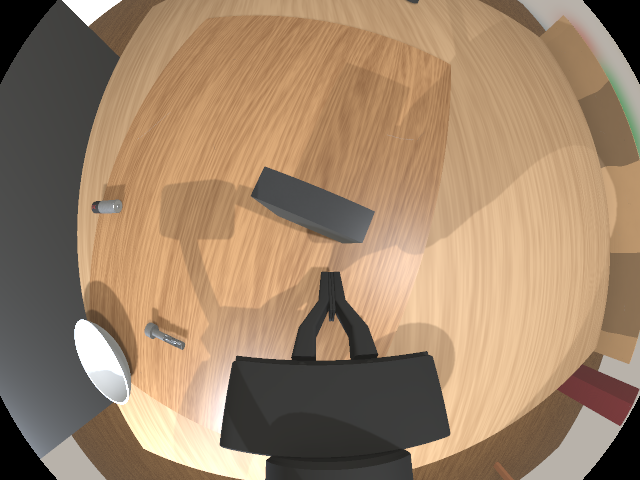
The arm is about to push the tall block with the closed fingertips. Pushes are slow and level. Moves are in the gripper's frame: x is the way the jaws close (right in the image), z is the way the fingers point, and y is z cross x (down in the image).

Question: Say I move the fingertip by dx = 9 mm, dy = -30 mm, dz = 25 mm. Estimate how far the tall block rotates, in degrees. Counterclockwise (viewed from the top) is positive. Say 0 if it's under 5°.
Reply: 28
